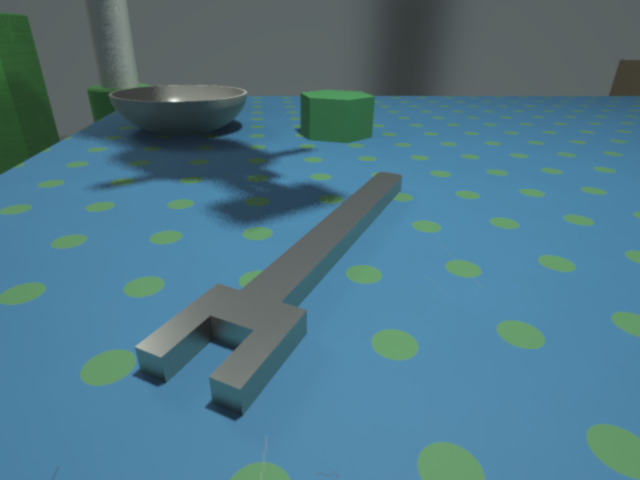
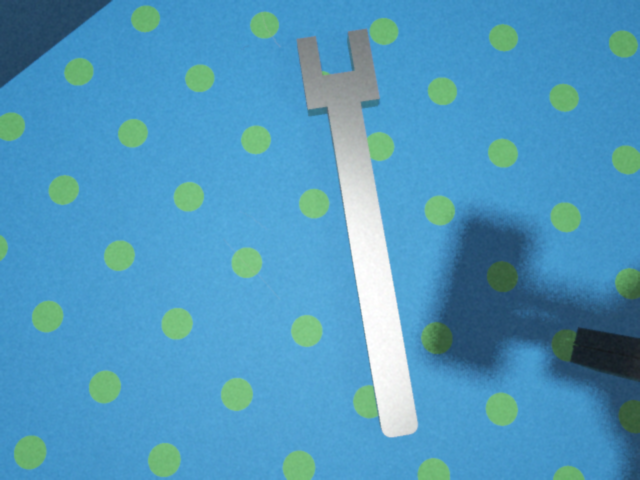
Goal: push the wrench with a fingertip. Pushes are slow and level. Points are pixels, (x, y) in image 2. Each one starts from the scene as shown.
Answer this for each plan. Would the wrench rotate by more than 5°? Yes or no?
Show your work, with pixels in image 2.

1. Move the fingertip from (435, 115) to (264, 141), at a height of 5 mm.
Center of mass: (360, 206)
Looking along the push, its line passes 42 mm right of the center of mass.
Pushing on the right turns it counterclockwise.
Answer: Yes

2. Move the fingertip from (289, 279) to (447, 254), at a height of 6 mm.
Center of mass: (360, 206)
Looking along the push, its line passes 32 mm right of the center of mass.
Pushing on the right turns it counterclockwise.
Answer: Yes
